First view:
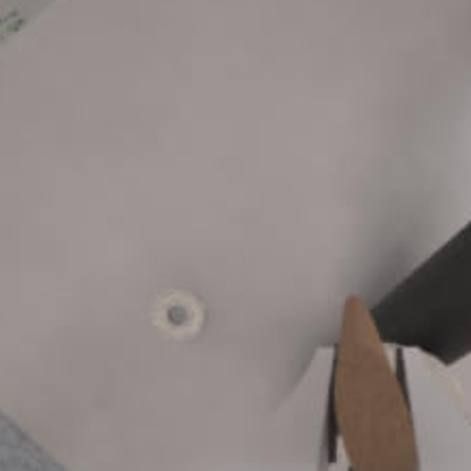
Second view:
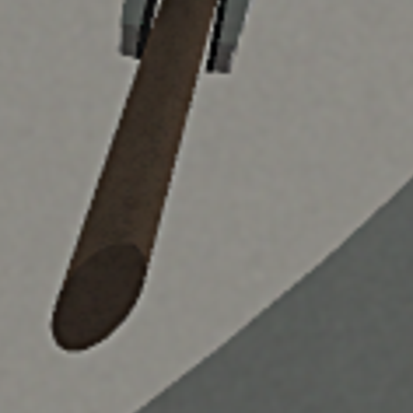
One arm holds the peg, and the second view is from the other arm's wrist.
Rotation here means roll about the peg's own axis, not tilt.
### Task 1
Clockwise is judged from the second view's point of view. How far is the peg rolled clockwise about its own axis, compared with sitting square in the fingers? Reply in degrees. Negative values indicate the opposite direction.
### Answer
14
